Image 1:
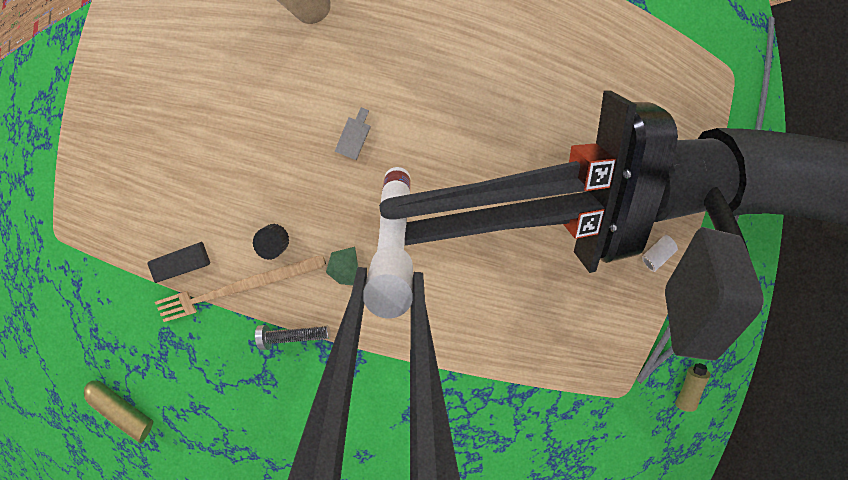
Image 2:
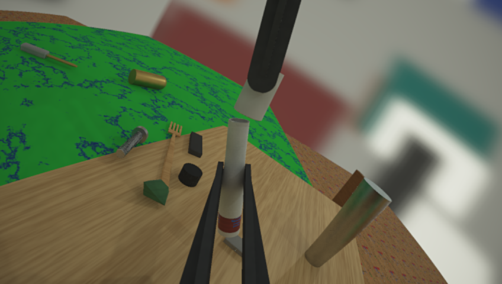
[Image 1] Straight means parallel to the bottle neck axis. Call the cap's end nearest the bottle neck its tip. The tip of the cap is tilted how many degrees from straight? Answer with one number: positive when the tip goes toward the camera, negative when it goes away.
-19°
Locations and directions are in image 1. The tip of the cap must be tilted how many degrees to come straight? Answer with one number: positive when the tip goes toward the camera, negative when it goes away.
+19°
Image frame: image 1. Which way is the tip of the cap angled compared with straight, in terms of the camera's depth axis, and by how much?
Away from the camera, 19°
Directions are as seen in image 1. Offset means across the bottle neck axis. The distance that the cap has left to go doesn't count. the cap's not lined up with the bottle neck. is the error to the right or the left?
to the right
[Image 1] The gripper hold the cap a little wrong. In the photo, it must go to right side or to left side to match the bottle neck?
Left side
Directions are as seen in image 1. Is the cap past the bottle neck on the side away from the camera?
No
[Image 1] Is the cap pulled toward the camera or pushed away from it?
pulled
